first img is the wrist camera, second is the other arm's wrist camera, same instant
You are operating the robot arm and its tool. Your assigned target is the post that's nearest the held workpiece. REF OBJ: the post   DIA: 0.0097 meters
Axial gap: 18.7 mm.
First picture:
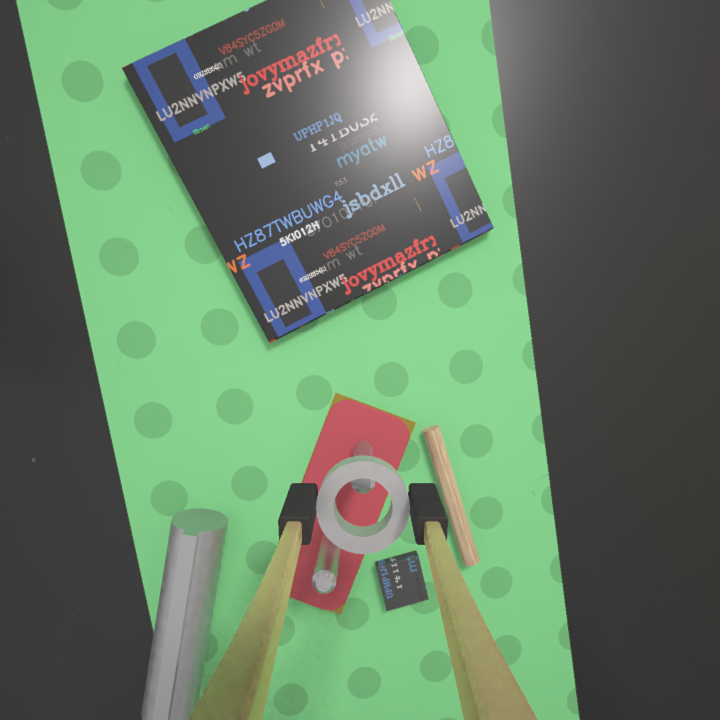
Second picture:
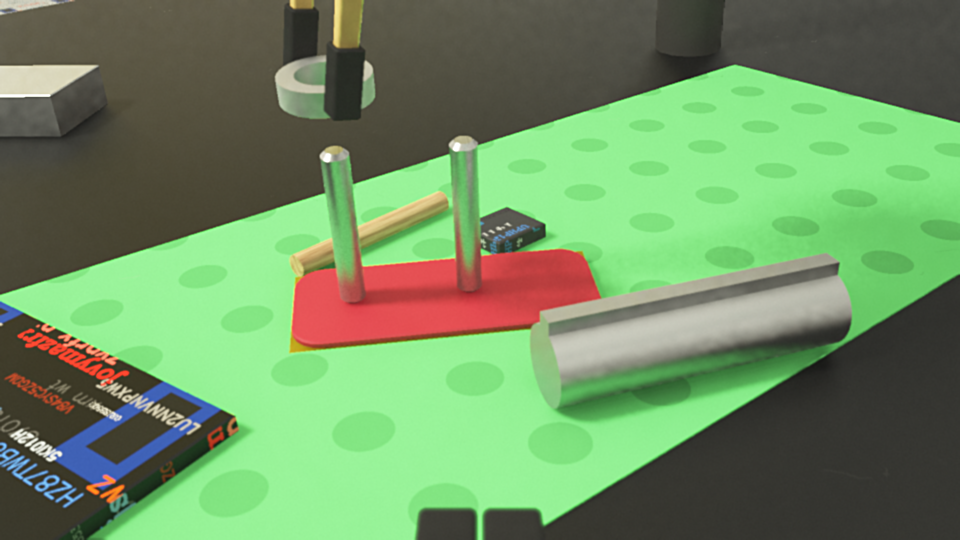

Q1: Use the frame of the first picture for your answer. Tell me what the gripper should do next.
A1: It's lined up and straight, so push it straight on.
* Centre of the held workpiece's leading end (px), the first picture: (363, 499)
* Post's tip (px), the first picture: (363, 482)
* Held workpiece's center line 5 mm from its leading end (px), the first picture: (363, 504)
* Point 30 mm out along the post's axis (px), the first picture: (363, 510)
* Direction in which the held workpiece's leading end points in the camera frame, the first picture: [0.00, -0.04, 1.00]
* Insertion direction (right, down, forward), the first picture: [0.00, -0.04, 1.00]
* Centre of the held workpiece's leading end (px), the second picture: (327, 98)
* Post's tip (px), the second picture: (333, 150)
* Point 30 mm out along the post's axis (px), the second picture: (322, 65)
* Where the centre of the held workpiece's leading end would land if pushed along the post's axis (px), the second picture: (334, 150)
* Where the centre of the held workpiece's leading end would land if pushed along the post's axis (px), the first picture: (363, 483)
